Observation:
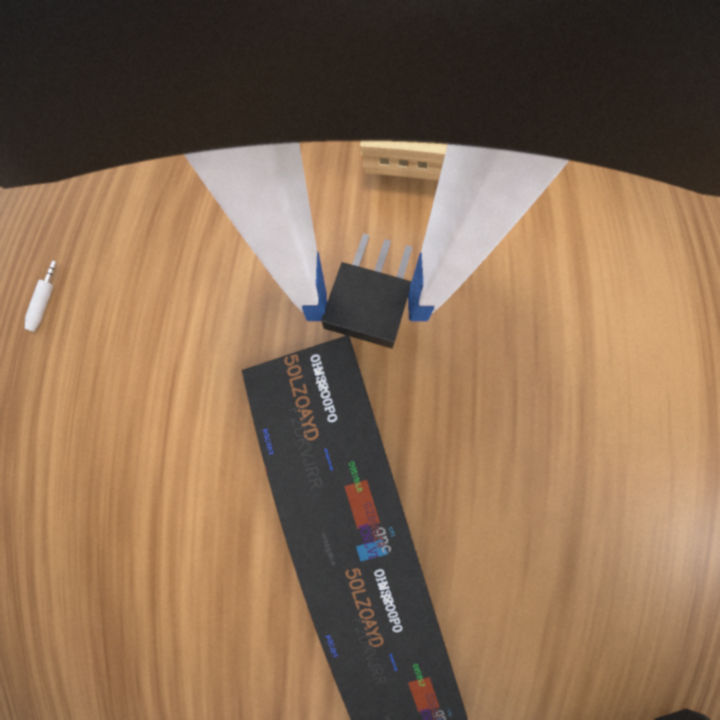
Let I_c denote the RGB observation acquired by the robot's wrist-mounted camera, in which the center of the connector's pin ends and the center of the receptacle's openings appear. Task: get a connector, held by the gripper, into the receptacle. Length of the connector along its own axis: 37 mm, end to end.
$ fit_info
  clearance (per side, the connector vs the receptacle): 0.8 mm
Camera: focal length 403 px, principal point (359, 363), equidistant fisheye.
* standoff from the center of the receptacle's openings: 40.5 mm
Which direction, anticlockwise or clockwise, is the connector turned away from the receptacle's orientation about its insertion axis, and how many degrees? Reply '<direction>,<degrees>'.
clockwise,6
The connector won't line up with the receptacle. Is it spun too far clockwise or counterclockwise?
It's spun 6° too far clockwise.
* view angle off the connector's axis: 60°
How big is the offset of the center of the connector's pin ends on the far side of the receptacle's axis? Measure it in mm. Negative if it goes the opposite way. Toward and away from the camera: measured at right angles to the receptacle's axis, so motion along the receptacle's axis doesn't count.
-2.4
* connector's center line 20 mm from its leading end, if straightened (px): (378, 291)
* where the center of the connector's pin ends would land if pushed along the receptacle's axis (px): (402, 159)
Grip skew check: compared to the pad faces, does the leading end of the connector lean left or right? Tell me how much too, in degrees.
17° right
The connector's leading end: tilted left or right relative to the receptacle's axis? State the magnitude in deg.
6° right
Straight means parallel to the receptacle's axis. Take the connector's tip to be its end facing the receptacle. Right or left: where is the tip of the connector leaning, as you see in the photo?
right
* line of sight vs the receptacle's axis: 49°
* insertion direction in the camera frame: [0.19, -0.96, 0.21]
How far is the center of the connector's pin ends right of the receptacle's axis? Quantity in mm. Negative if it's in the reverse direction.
-0.3
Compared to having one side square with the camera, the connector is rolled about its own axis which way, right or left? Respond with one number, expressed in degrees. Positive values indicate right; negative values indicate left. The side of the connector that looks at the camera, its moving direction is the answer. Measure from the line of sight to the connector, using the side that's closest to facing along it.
-5
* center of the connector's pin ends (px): (387, 241)
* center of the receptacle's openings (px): (402, 163)
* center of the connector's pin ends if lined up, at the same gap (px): (387, 244)
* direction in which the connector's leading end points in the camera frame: [0.29, -0.93, 0.21]
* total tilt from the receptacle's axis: 6°
